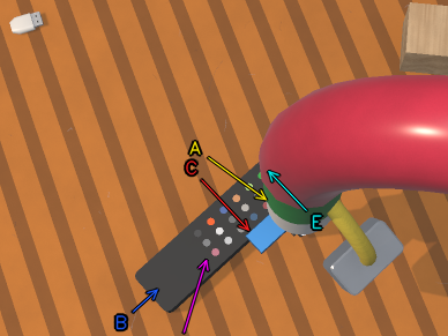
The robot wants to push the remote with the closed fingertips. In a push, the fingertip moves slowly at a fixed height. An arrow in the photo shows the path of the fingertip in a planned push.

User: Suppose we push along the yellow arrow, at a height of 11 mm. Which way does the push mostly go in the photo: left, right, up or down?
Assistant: right

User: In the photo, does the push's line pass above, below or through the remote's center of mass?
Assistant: Above it

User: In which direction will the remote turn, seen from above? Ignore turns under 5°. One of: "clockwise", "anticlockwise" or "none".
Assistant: clockwise
